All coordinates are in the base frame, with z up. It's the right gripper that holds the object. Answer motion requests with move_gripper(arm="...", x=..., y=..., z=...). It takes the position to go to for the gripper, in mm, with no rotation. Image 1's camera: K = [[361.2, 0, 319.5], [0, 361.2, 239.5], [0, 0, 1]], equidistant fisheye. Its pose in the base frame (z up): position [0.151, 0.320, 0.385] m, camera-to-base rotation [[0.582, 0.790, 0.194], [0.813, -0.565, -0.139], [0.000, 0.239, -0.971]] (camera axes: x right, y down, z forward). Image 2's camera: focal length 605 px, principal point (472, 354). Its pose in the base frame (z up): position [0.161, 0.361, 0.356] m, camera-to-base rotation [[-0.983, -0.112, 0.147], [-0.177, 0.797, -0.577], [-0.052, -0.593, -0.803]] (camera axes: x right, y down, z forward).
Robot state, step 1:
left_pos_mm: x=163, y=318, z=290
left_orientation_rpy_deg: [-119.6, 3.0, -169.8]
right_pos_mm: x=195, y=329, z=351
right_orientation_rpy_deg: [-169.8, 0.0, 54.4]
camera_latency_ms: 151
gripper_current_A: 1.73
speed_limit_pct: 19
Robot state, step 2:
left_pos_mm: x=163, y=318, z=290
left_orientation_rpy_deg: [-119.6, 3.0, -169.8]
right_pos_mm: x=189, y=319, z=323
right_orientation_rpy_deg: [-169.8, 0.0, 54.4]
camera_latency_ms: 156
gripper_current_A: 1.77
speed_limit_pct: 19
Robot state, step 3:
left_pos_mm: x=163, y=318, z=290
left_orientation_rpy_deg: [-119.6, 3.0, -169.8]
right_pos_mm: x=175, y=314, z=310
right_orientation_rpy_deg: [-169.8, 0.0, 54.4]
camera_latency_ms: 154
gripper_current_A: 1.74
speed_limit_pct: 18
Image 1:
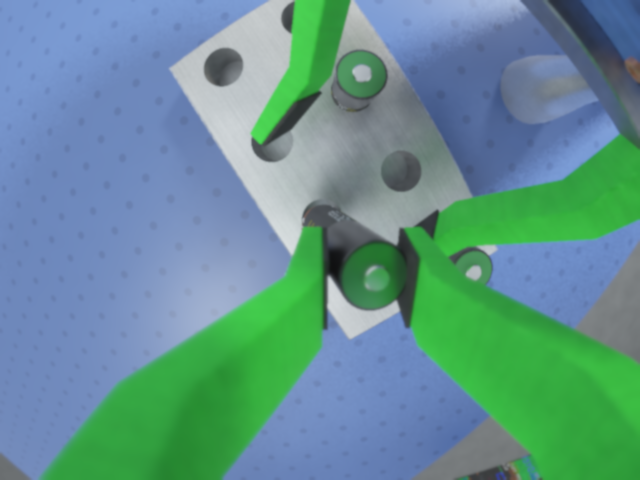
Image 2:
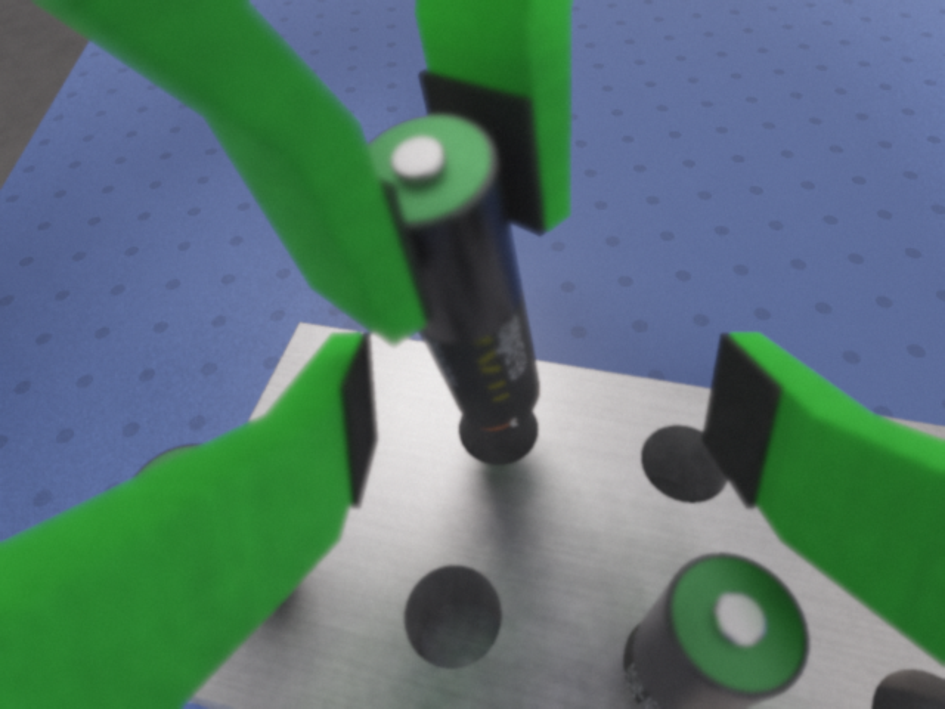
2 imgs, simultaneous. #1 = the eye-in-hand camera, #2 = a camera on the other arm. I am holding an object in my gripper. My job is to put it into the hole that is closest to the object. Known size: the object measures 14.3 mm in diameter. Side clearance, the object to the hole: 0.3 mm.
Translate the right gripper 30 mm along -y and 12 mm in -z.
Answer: move_gripper(arm="right", x=175, y=284, z=298)
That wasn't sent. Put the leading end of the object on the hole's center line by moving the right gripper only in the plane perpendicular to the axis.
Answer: move_gripper(arm="right", x=175, y=314, z=310)
